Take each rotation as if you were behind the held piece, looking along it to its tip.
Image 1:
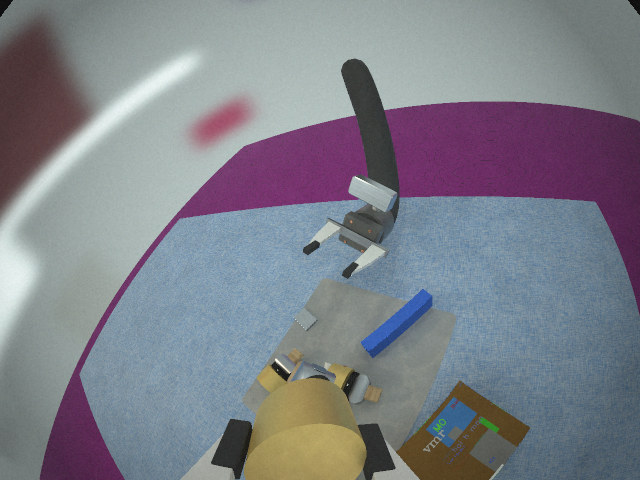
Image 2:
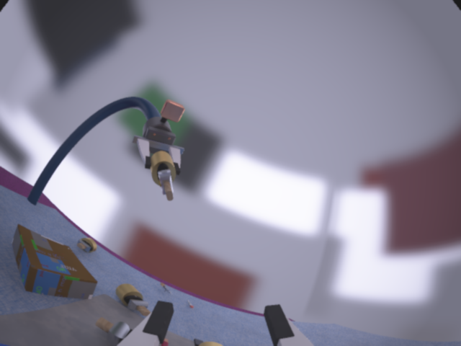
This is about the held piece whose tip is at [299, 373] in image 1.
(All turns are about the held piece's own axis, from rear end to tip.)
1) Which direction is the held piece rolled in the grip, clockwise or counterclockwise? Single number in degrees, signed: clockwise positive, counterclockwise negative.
26.0
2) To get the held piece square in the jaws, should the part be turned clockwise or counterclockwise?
Counterclockwise
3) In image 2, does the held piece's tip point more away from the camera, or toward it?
Toward
